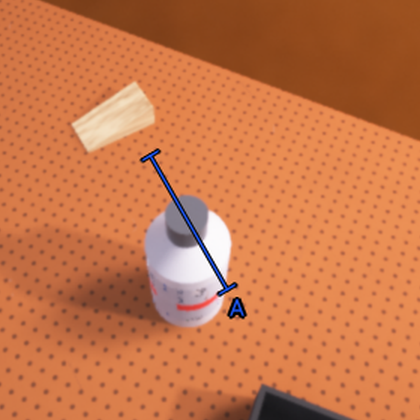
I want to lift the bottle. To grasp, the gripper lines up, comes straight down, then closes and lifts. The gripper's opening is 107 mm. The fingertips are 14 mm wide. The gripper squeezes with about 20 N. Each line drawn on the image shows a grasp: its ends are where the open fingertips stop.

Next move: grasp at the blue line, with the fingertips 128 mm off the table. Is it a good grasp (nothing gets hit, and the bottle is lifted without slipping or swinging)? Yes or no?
Yes
